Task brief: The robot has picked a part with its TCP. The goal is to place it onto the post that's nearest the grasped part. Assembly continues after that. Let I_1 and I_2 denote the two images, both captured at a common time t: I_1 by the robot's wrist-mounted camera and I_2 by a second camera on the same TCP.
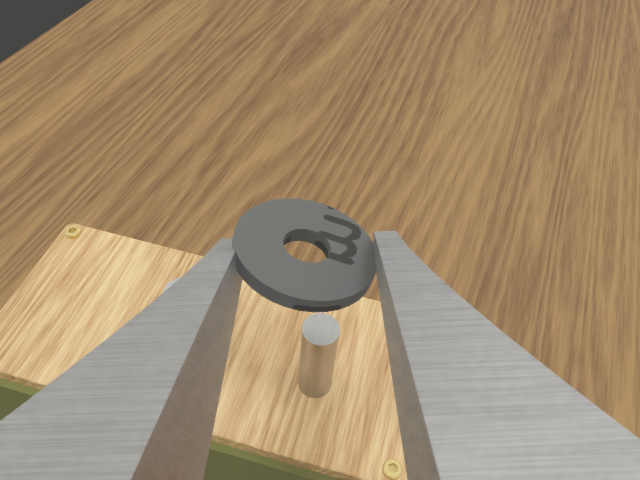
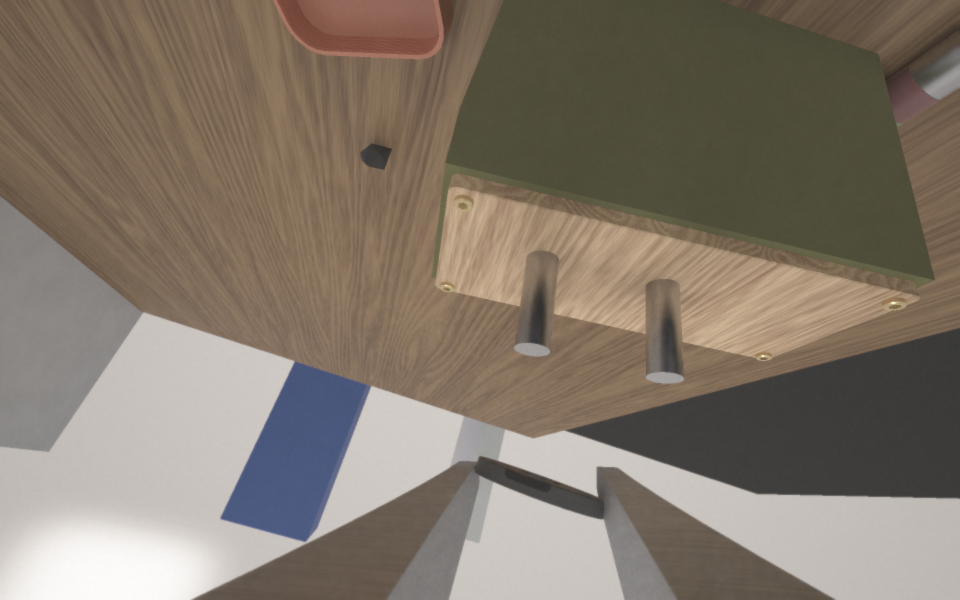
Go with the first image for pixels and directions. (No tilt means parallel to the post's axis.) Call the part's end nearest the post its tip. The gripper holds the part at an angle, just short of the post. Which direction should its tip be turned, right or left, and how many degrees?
Right, 9 degrees

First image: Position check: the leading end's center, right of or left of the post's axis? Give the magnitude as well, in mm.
6.8 mm left

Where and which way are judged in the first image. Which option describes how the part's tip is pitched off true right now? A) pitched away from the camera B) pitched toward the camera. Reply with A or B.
B

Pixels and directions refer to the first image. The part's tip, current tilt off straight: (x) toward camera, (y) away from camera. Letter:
x

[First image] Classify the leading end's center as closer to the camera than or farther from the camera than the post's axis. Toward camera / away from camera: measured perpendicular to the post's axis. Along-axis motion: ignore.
closer

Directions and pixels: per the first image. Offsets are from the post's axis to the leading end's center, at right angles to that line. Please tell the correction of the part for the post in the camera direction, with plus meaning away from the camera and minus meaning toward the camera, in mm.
+4.1 mm
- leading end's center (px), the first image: (303, 257)
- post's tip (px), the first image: (321, 328)
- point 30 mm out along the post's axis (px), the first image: (327, 270)
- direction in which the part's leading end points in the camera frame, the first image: [-0.23, 0.73, 0.64]
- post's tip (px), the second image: (532, 349)
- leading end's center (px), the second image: (541, 477)
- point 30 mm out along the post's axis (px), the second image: (521, 441)
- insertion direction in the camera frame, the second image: [0.16, -0.88, 0.44]
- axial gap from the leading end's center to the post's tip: 39.5 mm
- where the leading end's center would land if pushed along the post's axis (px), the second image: (553, 348)
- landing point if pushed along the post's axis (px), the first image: (298, 338)

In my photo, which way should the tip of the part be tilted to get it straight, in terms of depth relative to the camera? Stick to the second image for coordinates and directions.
Away from the camera
